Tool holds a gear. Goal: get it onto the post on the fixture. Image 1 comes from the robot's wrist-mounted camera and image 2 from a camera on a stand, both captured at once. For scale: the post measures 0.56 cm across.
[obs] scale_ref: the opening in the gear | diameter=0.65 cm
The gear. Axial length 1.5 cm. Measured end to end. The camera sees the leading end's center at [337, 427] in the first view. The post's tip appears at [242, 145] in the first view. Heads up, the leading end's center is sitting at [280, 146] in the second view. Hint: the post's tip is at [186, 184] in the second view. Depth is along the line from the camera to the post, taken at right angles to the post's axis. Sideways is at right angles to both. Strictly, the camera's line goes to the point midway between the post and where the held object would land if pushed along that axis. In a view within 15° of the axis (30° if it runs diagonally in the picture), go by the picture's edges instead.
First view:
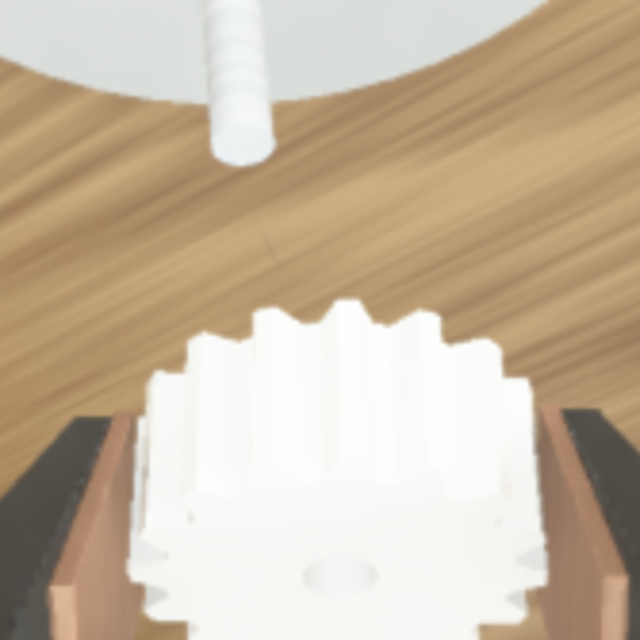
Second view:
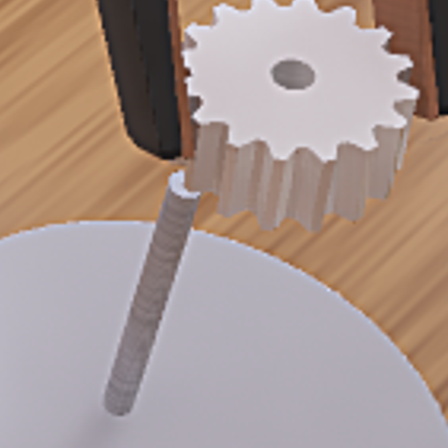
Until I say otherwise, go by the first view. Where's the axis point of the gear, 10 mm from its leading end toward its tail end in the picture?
[339, 523]
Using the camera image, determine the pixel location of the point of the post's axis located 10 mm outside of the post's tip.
[250, 234]
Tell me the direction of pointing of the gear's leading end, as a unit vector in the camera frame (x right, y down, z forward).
[-0.03, -0.80, 0.59]
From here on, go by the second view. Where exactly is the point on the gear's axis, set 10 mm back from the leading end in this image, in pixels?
[288, 99]
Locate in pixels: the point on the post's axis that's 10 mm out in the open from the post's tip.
[199, 144]
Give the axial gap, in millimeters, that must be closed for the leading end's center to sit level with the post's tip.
22.8 mm
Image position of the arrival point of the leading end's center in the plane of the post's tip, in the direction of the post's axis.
[248, 239]
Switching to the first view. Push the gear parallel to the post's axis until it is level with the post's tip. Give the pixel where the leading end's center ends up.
[315, 223]
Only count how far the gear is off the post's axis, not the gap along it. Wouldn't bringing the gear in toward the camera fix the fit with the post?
Yes
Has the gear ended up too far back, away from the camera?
Yes
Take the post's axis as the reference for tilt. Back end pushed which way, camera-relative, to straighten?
Away from the camera.
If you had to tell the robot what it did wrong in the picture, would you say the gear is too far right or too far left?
I'd say it's too far right.
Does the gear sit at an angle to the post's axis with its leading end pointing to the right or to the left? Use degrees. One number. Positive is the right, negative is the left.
+5
